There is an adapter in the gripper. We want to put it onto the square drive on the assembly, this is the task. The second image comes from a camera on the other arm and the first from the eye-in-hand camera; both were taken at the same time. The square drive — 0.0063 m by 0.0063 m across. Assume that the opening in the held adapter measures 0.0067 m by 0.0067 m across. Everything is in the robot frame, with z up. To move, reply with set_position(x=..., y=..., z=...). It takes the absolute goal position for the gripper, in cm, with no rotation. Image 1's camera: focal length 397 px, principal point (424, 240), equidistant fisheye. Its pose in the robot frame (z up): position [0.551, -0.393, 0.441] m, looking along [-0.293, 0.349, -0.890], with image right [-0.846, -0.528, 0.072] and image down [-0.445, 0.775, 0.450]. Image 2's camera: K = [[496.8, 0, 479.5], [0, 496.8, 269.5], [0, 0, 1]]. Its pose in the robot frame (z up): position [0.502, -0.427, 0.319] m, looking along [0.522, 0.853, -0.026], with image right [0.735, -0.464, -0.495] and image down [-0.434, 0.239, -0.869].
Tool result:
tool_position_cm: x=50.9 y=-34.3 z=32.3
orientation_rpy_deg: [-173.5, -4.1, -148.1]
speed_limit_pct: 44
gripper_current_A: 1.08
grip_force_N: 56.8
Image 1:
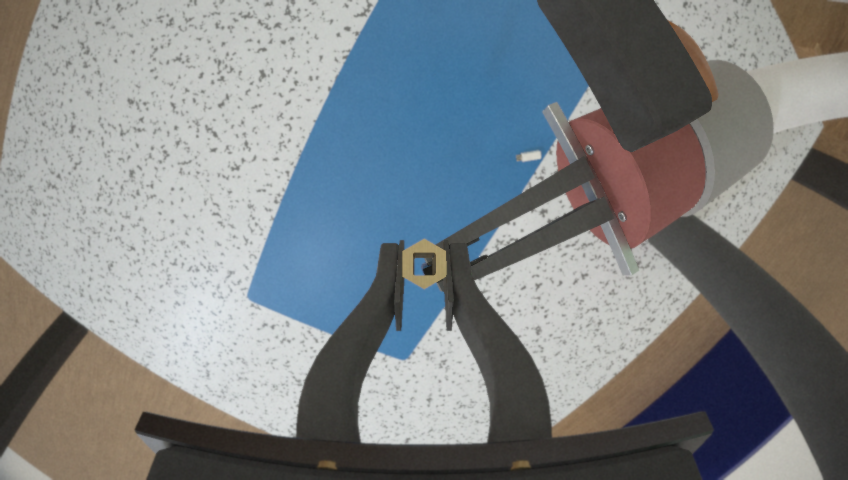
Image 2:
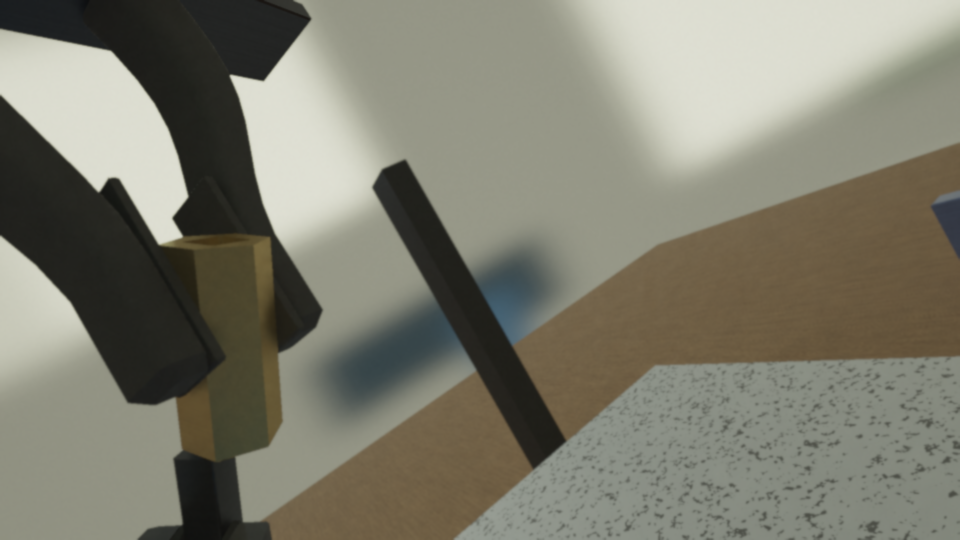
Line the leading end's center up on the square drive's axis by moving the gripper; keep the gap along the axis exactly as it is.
set_position(x=50.5, y=-34.3, z=32.5)
